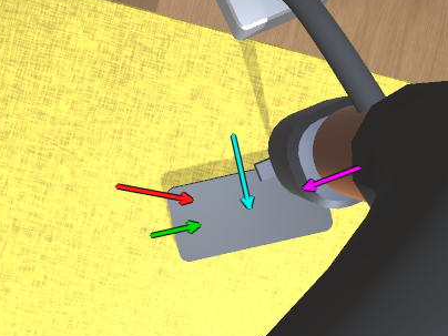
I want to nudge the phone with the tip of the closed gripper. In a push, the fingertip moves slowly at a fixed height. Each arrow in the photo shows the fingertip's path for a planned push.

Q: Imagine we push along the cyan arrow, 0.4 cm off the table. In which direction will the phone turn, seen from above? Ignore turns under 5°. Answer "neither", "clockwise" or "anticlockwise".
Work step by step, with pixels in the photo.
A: The push goes from (233, 135) to (249, 207).
In the photo, it goes mostly down.
The center of mass is at (248, 208).
The push's line passes through the center of mass.
Pushing down, through the center of mass, slides it with almost no turn.
Answer: neither
